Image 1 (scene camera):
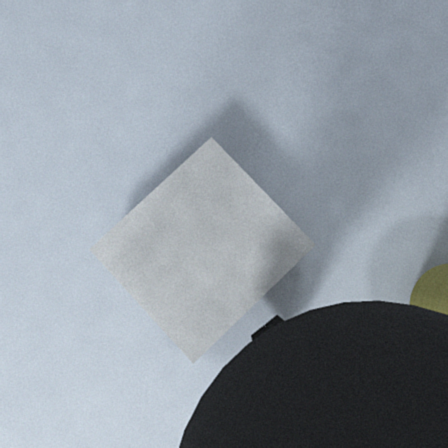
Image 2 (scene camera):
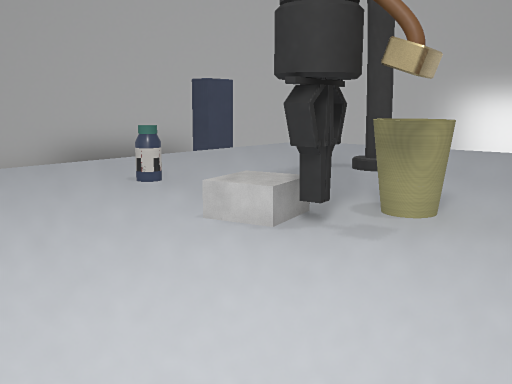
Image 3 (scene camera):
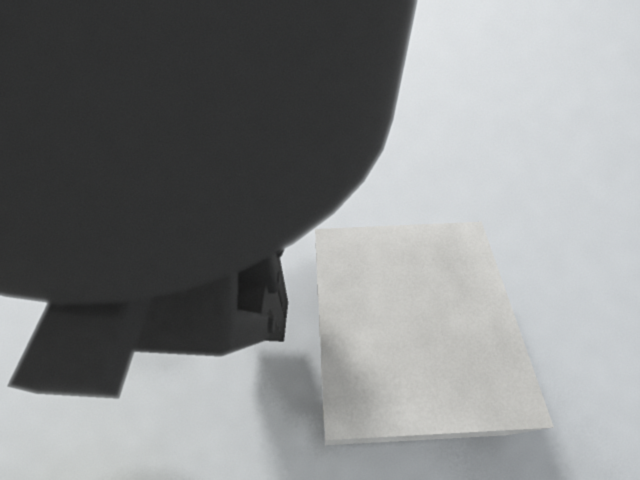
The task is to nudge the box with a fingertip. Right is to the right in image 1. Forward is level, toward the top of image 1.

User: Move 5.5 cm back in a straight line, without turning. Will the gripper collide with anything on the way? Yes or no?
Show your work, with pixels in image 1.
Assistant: Path of the gripper's tip: [276, 341] to [277, 446]
Height above the table: 2.2 cm to 2.2 cm
Nothing is in the way.
Answer: No
